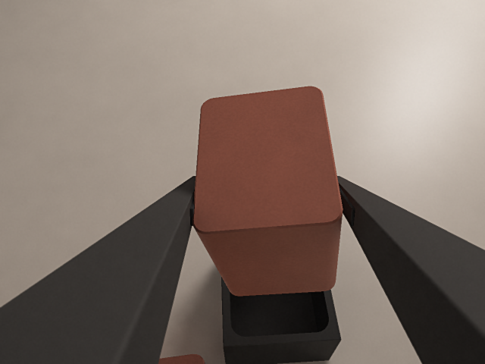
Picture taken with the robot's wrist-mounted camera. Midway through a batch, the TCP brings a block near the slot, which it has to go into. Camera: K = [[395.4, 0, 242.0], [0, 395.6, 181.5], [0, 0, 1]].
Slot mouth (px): [274, 276]
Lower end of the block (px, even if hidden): [277, 231]
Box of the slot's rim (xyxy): [226, 225, 331, 337]
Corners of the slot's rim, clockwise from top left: [226, 230], [310, 225], [331, 331], [231, 337]
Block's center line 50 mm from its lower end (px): [264, 160]
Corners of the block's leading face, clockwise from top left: [230, 184], [319, 176], [335, 289], [229, 295]
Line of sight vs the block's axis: 27 degrees
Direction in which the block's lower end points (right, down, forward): [0.16, 0.55, 0.82]
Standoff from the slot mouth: 42.7 mm
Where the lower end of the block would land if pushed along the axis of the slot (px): [272, 276]
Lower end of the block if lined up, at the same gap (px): [280, 231]

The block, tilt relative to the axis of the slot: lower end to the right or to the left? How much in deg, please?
Right, 8 degrees

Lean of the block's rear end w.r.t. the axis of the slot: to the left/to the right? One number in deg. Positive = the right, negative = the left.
-8

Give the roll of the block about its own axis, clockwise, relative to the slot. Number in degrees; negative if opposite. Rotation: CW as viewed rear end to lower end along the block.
3

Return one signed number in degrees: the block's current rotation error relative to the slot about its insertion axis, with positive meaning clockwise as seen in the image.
3

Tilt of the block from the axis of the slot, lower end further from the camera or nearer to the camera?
Further

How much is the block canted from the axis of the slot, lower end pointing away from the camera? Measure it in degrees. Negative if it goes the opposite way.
6
